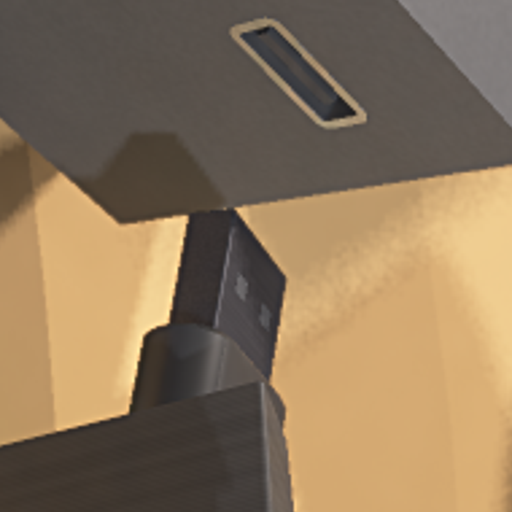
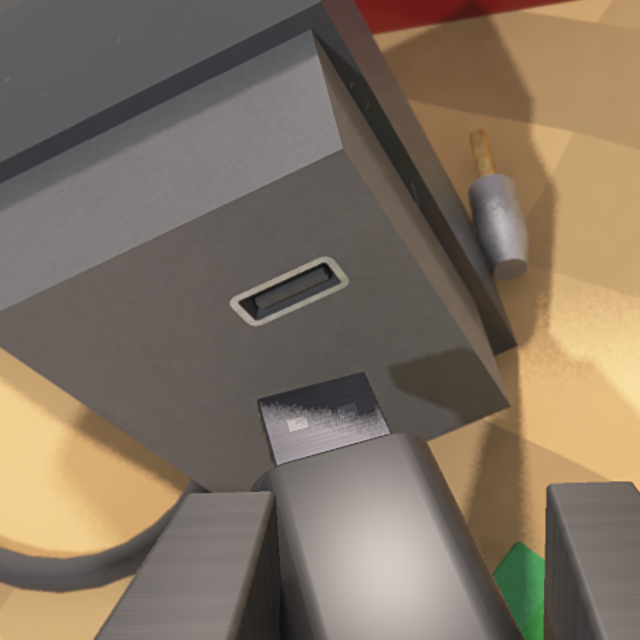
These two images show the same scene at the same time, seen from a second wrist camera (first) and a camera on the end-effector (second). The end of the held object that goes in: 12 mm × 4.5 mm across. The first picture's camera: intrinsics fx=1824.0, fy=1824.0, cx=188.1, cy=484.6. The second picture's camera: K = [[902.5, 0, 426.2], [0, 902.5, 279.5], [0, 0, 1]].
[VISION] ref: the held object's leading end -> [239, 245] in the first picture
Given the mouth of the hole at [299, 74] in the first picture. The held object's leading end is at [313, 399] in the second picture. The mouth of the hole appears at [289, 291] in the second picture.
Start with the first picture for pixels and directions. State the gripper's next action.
Tilt the held object's back end 15.8° left and 4.6° away from the camera, pivoting on its tip. Turn it 22.7° counterclockwise, as seen from its back end. Shift the held object 2.4 mm left and 1.3 mm away from the camera. Then push it straight in.
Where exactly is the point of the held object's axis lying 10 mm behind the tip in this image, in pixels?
[221, 349]
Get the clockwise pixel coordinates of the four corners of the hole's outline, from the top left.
[237, 33], [272, 24], [359, 114], [324, 122]
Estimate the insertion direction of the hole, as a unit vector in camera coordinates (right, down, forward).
[0.43, -0.85, 0.31]
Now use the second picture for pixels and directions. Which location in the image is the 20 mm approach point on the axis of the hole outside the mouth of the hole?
[314, 427]
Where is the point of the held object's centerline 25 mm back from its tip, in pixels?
[377, 577]
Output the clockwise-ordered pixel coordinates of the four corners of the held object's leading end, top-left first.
[255, 398], [364, 369], [368, 400], [262, 429]
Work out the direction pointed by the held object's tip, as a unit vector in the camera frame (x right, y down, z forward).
[-0.32, -0.51, 0.80]
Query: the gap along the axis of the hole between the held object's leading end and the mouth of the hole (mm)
18.2 mm
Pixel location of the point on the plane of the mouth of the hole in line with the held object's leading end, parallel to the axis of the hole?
[290, 277]
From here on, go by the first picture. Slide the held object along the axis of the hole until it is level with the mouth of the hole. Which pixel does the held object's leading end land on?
[325, 80]
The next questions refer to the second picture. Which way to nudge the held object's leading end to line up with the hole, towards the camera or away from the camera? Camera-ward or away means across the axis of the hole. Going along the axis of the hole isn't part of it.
away
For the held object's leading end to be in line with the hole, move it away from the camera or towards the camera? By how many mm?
away, 2.6 mm
